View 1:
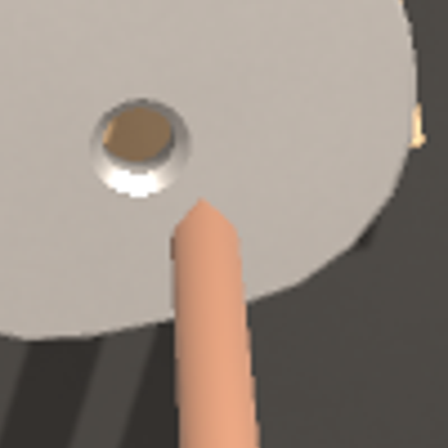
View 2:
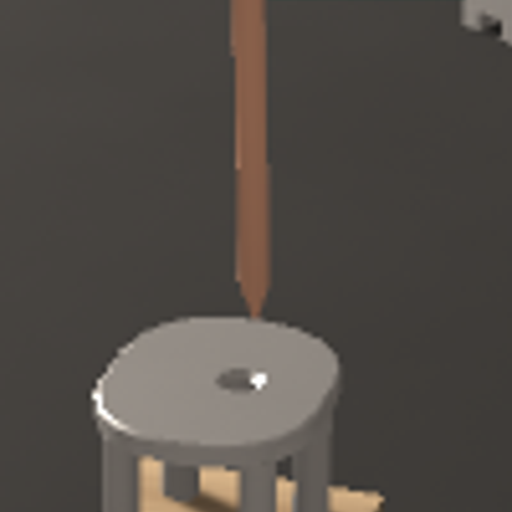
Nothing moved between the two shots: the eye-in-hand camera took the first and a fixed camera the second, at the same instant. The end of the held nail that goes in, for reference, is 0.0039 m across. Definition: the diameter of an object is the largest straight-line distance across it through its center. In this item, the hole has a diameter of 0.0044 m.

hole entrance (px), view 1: x=140, y=147
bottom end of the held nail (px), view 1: x=202, y=203
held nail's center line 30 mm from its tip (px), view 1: x=218, y=436
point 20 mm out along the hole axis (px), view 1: x=171, y=281
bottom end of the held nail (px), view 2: x=255, y=319
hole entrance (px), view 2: x=240, y=380
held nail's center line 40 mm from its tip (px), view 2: x=249, y=50
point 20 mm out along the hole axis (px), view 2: x=242, y=244
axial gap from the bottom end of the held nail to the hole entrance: 7.8 mm
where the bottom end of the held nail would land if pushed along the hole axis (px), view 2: x=254, y=372
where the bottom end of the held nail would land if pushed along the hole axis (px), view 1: x=188, y=153
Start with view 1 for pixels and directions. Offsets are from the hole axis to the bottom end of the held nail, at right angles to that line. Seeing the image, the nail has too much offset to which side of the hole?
The right
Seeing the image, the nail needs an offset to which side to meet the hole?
The left
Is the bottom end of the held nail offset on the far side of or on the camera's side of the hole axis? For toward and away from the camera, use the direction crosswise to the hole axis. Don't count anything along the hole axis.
far side
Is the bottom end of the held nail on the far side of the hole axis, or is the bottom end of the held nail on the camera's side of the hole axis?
far side
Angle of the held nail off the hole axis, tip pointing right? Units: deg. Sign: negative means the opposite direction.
4
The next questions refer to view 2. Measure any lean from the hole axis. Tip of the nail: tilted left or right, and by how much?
Right by 2°
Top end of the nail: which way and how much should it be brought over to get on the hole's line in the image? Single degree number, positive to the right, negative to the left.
2°
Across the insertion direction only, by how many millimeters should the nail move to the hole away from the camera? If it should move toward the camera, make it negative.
-2.4 mm
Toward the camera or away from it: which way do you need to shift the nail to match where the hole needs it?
Toward
